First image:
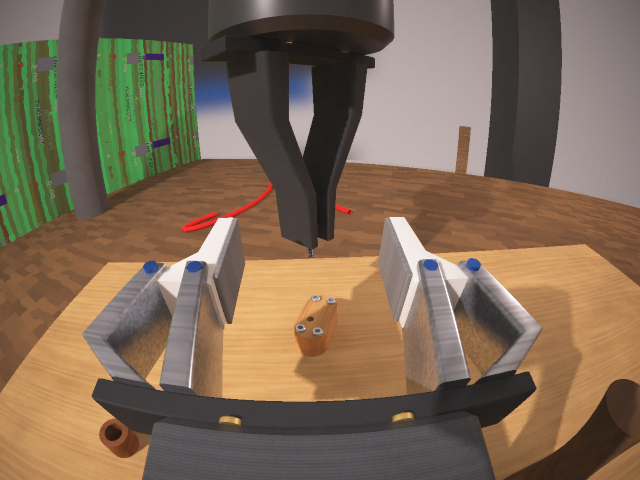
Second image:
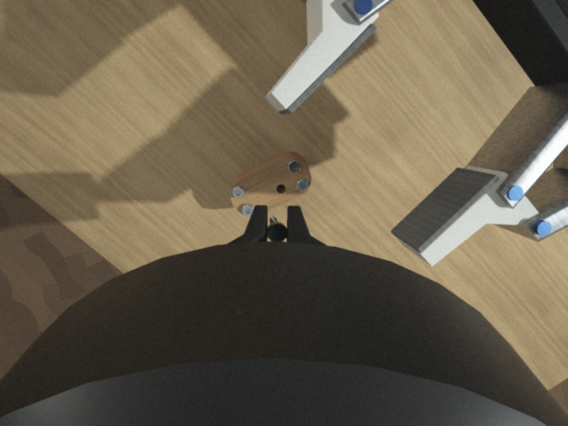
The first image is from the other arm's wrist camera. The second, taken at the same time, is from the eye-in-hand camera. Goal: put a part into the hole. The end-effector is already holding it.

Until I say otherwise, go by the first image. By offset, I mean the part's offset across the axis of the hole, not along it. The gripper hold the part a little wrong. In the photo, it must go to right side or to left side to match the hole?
Left side
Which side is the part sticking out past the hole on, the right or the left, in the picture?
right
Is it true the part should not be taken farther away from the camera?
Yes
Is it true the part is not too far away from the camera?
No
